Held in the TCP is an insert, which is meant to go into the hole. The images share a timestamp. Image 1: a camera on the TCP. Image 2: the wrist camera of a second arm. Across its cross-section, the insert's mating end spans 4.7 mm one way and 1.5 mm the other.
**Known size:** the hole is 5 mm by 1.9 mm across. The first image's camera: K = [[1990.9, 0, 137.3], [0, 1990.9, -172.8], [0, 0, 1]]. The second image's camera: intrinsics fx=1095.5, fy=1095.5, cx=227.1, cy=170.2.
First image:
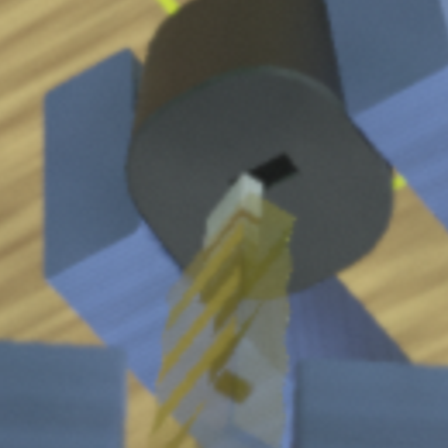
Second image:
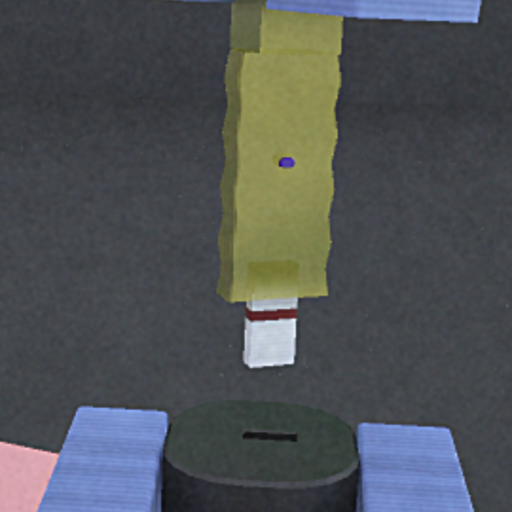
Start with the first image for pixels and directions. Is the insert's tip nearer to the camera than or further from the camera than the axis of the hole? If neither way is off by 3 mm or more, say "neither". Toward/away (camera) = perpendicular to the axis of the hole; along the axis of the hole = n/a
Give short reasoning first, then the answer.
The first image: leading end at [234, 200], hole at [262, 178]
The second image: leading end at [268, 363], hole at [269, 435]
Let g be the gap along the axis, d the offset away from the first image's camera, and s the offset to the right in the first image
s ≈ -1.9 mm
In the first image it looks 1.7 mm out along the axis: 0.53 g + 0.85 d + 0.01 s = 1.7
In the second image it looks 6.8 mm out along the axis: 0.92 g - 0.32 d - 0.24 s = 6.8
Solving: g = 6.2 mm, d = -1.9 mm
So: neither
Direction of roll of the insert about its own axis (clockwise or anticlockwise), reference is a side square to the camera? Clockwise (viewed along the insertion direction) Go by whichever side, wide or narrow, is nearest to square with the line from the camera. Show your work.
Across its leading end, its midline runs from [225, 195] to [243, 205]
Square to the camera, that would run from [224, 199] to [245, 201]
So it's rolled about 29° clockwise
So: Clockwise
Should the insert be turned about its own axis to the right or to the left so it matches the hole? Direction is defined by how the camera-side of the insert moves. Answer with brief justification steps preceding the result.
Across its leading end, its midline runs from [225, 195] to [243, 205]
Matched to the hole, that would run from [228, 192] to [240, 208]
So it's rolled about 23° to the left
So: Right
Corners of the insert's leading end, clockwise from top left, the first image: [243, 172], [261, 182], [225, 228], [207, 218]
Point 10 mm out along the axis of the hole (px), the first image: [257, 255]
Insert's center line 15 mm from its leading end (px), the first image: [223, 329]
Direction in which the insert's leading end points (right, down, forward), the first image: [0.09, -0.38, 0.92]
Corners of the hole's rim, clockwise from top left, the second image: [243, 429], [295, 432], [295, 441], [242, 437]
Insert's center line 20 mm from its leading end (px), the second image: [278, 159]
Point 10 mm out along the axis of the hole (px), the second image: [274, 335]
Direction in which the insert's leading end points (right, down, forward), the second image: [-0.04, 0.98, 0.17]
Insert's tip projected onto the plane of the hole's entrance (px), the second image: [265, 424]
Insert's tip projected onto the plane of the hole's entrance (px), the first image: [238, 153]
